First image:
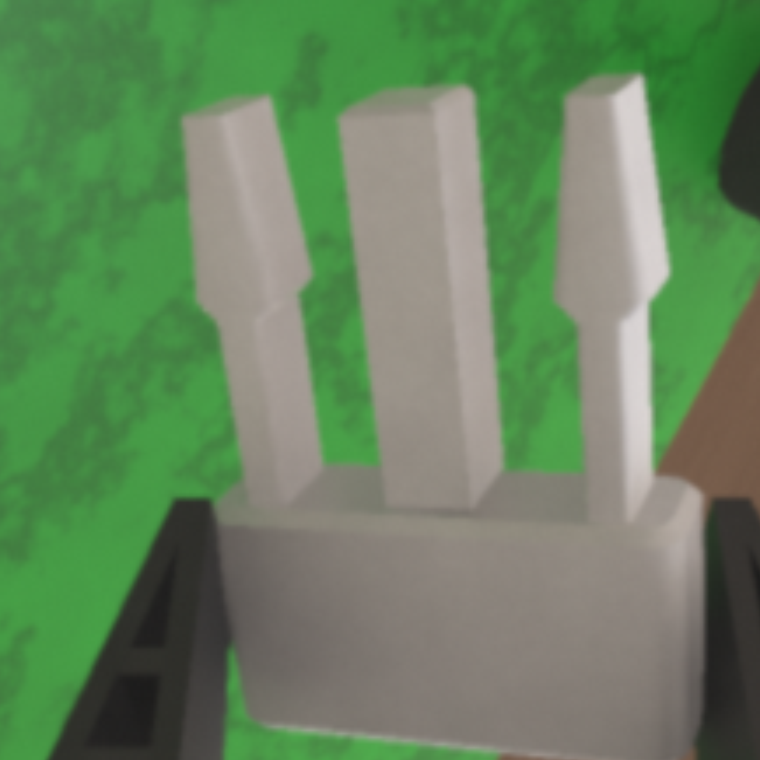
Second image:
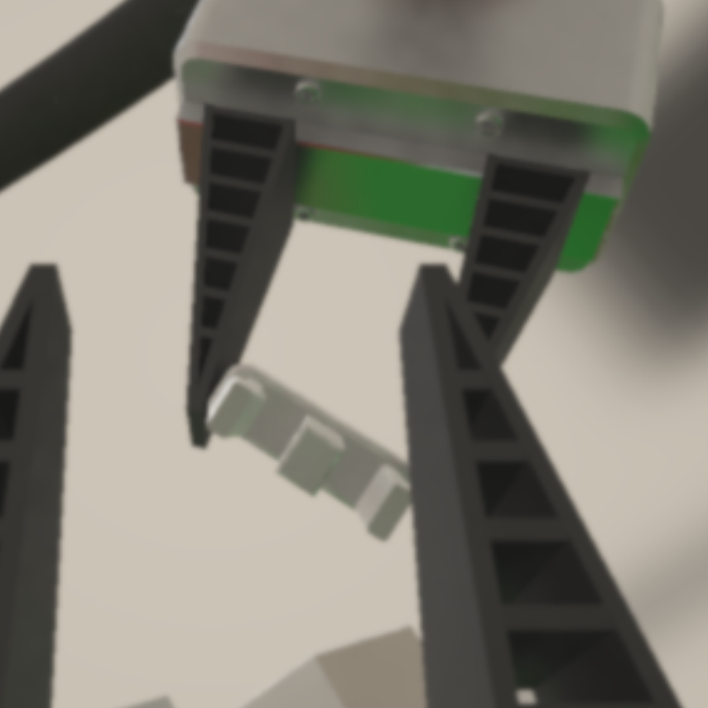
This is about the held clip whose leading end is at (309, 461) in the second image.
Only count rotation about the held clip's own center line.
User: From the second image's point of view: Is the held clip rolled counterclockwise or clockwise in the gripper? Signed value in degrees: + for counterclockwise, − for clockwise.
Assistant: -19.5
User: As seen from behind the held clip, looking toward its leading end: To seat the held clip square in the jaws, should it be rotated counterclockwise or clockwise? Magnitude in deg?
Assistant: 19.5 deg clockwise
